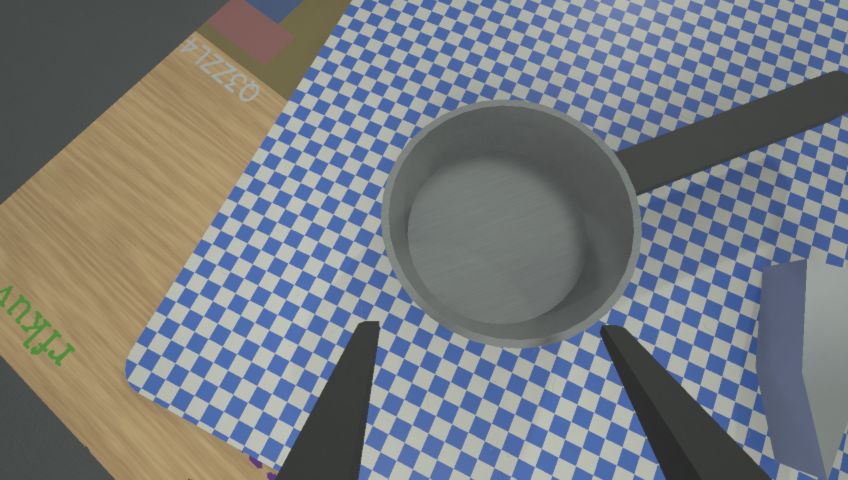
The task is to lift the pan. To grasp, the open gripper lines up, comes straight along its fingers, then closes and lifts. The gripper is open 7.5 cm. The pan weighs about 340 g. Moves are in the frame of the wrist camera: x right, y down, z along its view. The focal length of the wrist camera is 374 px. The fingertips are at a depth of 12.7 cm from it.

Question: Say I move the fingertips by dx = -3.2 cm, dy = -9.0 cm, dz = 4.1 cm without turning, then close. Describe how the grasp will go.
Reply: The fingers miss it, and close on air.

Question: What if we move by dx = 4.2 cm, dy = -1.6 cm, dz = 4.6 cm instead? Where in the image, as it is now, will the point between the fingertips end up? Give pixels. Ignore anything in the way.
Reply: (562, 269)

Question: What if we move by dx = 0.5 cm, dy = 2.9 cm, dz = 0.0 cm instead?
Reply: (504, 411)

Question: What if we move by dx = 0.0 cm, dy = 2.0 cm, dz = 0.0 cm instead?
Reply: (489, 386)

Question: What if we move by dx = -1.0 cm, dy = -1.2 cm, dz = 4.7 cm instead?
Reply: (450, 278)

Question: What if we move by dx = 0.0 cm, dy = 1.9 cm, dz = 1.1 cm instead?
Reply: (484, 370)

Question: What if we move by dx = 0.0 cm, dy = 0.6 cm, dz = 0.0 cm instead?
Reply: (489, 343)

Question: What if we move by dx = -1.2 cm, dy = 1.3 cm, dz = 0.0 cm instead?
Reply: (453, 366)
